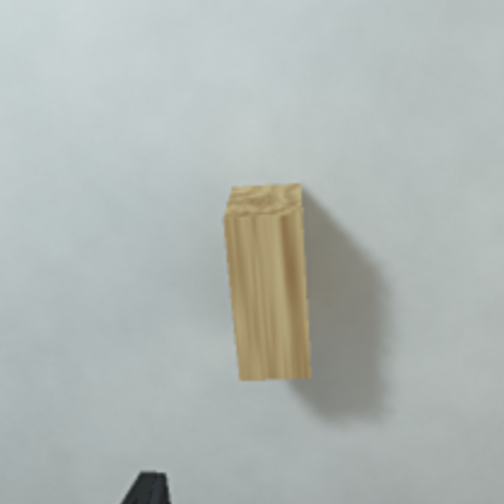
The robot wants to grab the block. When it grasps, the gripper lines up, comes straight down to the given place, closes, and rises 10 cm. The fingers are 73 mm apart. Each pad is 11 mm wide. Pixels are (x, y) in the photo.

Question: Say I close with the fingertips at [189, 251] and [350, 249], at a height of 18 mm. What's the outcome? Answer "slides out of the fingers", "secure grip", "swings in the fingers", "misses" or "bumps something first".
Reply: secure grip
